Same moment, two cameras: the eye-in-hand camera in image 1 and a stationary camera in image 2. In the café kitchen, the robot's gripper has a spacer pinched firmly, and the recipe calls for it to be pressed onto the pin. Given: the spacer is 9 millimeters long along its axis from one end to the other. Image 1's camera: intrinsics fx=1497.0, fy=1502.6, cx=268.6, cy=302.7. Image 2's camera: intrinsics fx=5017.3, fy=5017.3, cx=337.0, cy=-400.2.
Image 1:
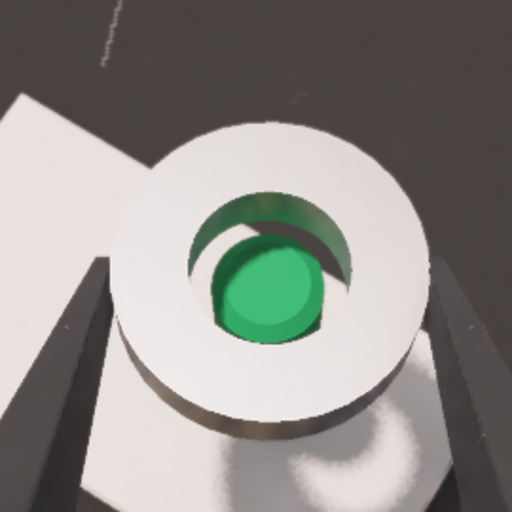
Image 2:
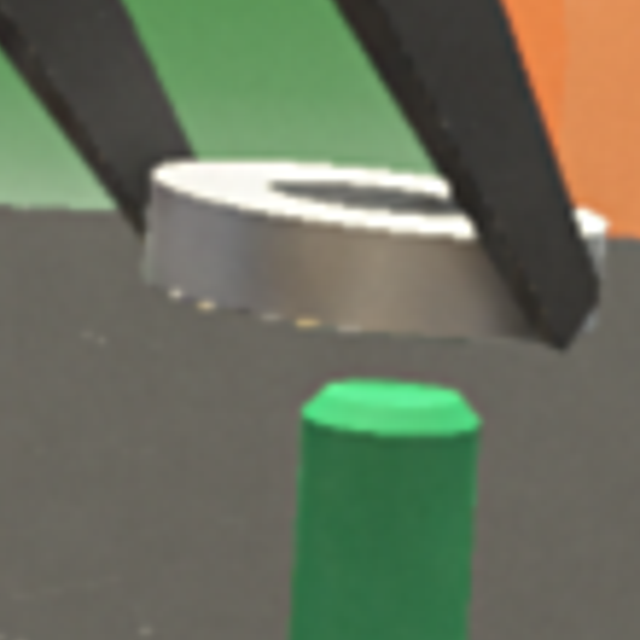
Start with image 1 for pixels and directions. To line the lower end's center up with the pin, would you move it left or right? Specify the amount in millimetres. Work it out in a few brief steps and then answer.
Lower end at (267, 292), pin at (267, 283)
Gap along the axis ≈ 8.5 mm
Pushed straight on, it lands at (268, 312)
Its miss has a component of 0.1 px right
Scale that way ≈ 7.46 px/mm
Offset = 0.1 / 7.46 = 0.0 mm
Answer: 0.0 mm
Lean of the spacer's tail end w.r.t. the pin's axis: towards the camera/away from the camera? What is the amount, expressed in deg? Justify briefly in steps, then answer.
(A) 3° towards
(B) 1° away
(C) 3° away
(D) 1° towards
If it were straight, the spacer would be seen about 18° from end-on
It's seen about 21° from end-on
Its tail end leans 21 - 18 = 3° away from the camera, so its lower end points towards the camera
Answer: C
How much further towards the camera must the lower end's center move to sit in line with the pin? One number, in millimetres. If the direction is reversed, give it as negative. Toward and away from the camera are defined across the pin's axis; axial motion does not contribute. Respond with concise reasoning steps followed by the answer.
Image 1: lower end at (267, 292), pin at (267, 283)
Image 2: lower end at (368, 300), pin at (392, 393)
Let g be the gap along the axis, d the offset away from image 1's camera, and s the offset to the right in image 1
s ≈ 0.0 mm
In image 1 it looks -1.2 mm out along the axis: 0.32 g + 0.95 d = -1.2
In image 2 it looks 7.8 mm out along the axis: 0.98 g + 0.14 d - 0.11 s = 7.8
Solving: g = 8.6 mm, d = -4.1 mm
Answer: -4.1
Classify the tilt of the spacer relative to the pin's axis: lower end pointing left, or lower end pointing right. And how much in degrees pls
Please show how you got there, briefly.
Lower end at (267, 292)
10 mm back along its center line: (270, 263)
If it were straight, that would be at (267, 266)
The difference has a component of 2.5 px right
At about 8.2 px/mm, that's 2.5 / 8.2 = 0.3 mm
Its tail end leans asin(0.3 / 10) = 2° that way, so its lower end points left
Answer: left, 2°
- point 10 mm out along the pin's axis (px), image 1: (267, 258)
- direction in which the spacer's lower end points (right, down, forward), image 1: [-0.03, 0.35, 0.94]
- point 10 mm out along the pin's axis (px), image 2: (399, 279)
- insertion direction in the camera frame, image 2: [-0.06, 1.00, 0.02]
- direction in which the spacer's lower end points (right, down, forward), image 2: [-0.11, 0.99, 0.00]
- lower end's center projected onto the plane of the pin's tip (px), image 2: (362, 398)
